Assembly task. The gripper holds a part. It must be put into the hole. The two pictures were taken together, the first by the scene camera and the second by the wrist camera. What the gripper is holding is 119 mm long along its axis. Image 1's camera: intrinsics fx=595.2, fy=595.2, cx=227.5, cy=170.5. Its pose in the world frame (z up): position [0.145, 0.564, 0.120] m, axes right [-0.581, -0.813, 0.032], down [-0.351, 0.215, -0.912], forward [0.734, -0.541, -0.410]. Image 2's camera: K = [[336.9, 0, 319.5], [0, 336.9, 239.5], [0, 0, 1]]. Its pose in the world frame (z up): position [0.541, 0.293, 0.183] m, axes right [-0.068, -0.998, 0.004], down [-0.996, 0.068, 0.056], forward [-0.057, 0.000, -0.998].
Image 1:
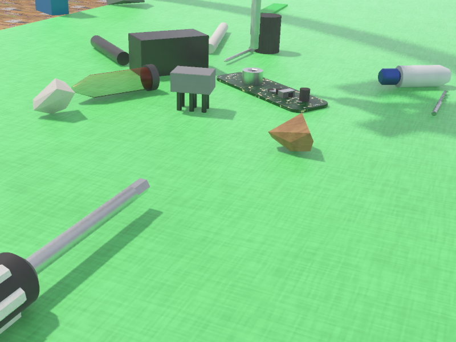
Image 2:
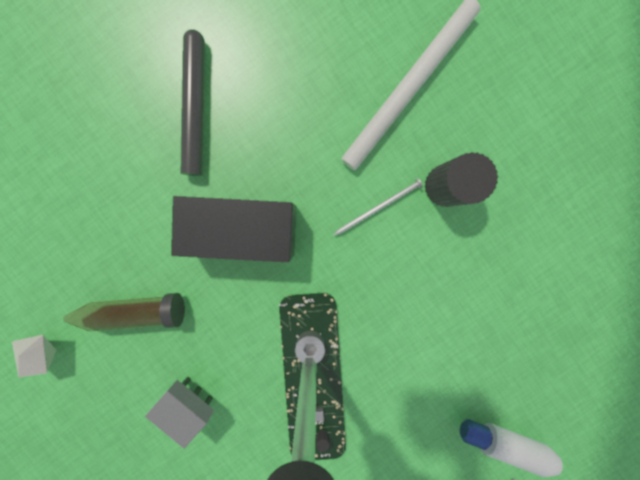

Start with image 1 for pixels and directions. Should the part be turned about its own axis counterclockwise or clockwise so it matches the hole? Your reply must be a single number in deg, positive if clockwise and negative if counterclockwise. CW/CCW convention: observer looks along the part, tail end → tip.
-4
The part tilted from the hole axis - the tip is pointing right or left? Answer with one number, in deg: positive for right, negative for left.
0
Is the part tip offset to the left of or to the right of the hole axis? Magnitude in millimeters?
0.1 mm right
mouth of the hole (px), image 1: (252, 70)
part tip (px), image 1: (254, 48)
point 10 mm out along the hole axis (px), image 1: (253, 56)
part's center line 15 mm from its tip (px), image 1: (255, 27)
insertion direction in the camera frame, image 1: [-0.03, 0.91, 0.41]
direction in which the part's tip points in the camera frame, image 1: [-0.03, 0.91, 0.41]
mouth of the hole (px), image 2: (309, 350)
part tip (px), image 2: (309, 363)
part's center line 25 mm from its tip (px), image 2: (307, 389)
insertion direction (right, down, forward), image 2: [0.00, -0.06, 1.00]
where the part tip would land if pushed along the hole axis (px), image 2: (310, 350)
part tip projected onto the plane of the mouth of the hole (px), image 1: (253, 70)
